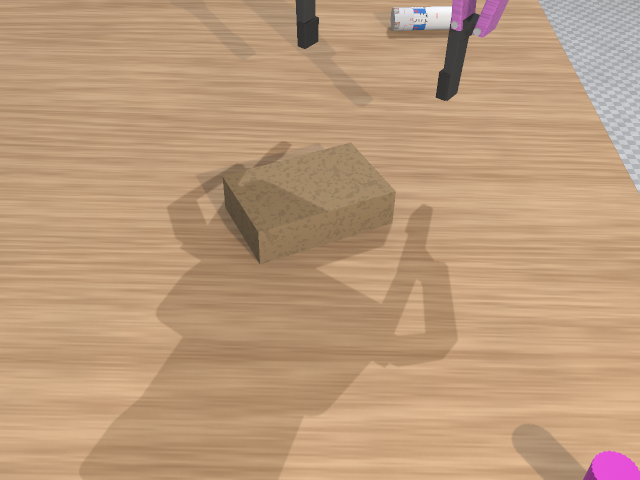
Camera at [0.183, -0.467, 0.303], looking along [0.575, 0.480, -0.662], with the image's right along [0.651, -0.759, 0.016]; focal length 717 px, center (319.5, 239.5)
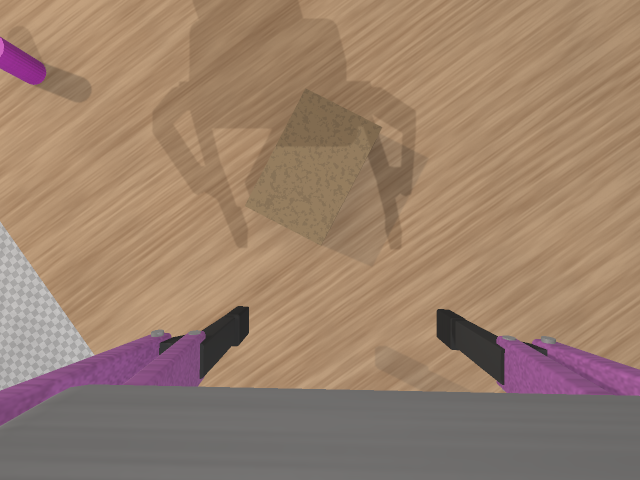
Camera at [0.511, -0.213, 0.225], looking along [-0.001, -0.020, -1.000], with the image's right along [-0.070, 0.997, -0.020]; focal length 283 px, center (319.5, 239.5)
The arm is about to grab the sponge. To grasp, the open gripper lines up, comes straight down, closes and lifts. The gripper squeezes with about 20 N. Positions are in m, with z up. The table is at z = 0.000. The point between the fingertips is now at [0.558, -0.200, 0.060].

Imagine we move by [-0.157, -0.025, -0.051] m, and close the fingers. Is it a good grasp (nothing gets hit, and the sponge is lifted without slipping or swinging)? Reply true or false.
false
